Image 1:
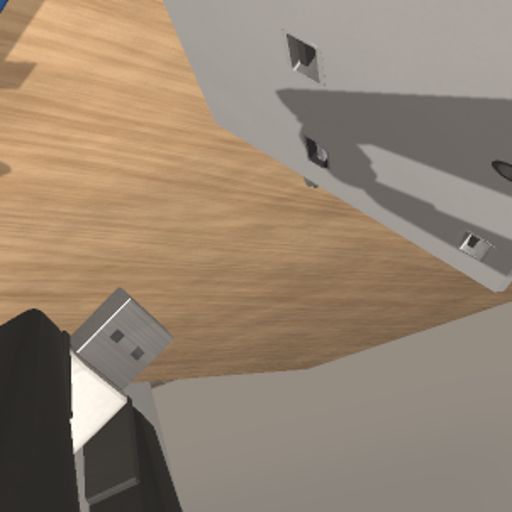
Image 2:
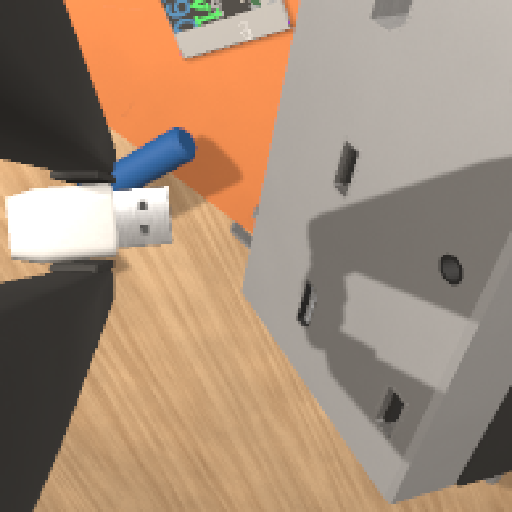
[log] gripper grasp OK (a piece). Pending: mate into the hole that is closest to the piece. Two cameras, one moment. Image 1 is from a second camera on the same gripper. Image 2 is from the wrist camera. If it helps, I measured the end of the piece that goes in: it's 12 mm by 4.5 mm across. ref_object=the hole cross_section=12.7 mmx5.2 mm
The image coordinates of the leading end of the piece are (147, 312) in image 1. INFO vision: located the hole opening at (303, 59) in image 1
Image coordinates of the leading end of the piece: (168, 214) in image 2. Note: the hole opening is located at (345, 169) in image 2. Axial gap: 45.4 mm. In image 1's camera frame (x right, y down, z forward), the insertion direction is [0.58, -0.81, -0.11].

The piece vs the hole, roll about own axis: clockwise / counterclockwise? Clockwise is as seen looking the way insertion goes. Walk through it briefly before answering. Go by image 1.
Across its tip, its midline runs from (124, 291) to (169, 332)
Matched to the hole, that would run from (138, 306) to (156, 318)
So it's rolled about 37° counterclockwise
Answer: counterclockwise

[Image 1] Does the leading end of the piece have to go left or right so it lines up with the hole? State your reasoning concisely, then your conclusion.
Tip at (147, 312), hole at (303, 59)
Gap along the axis ≈ 45.4 mm
Pushed straight in, it lands at (324, 70)
Its miss has a component of 23.6 px right
Scale that way ≈ 6.55 px/mm
Offset = 23.6 / 6.55 = 3.6 mm
Answer: left

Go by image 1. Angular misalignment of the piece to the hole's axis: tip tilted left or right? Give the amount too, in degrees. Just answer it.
9° right

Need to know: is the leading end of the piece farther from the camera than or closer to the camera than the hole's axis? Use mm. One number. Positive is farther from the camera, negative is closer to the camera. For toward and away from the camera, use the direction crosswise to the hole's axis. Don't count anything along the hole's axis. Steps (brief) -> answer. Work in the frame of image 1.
Image 1: tip at (147, 312), hole at (303, 59)
Image 2: tip at (168, 214), hole at (345, 169)
Let g be the gap along the axis, d the offset away from image 1's camera, and s the offset to the right in image 1
s ≈ 3.6 mm
In image 1 it looks 42.9 mm out along the axis: 0.95 g + 0.31 d = 42.9
In image 2 it looks 2.5 mm across the axis (down is positive): 0.54 d + 0.84 s = 2.5
Solving: g = 45.5 mm, d = -1.0 mm
Answer: -1.0
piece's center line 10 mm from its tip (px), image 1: (103, 357)
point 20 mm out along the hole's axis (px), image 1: (225, 167)
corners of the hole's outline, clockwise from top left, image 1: (286, 32), (315, 48), (319, 83), (292, 68)
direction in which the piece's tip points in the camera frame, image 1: [0.69, -0.70, -0.17]
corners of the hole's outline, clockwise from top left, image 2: (345, 139), (359, 152), (345, 198), (333, 185)
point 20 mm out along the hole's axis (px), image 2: (267, 184)
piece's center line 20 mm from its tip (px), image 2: (74, 222)
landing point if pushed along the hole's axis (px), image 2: (355, 178)

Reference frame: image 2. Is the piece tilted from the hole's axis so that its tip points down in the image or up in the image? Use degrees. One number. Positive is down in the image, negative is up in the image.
6

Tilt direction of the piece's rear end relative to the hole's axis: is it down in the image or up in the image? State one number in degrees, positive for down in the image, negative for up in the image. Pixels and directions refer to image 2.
-6

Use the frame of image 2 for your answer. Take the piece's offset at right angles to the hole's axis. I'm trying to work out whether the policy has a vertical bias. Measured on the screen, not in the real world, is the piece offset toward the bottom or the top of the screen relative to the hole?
Bottom

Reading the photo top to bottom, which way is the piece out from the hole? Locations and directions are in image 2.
Toward the bottom
